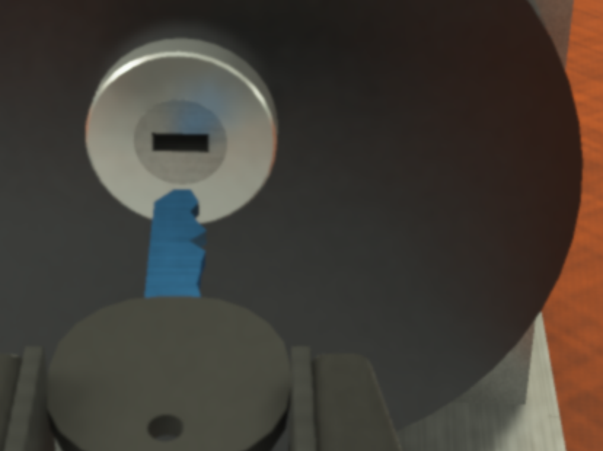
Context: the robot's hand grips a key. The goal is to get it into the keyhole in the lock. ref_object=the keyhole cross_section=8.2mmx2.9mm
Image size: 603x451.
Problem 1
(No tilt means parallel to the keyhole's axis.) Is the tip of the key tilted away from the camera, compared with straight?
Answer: No
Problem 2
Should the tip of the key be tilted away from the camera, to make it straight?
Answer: Yes
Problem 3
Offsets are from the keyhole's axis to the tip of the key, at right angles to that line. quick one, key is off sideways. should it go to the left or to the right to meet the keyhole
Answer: to the left
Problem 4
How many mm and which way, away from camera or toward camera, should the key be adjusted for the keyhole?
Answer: 4 mm toward the camera.
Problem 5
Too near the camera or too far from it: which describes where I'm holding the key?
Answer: Too far from it.
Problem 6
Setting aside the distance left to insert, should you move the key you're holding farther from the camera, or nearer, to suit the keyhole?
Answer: Nearer
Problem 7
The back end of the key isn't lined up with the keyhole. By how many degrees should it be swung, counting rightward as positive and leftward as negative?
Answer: -5°
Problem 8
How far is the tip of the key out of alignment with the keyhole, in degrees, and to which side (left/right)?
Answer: 5 degrees, left
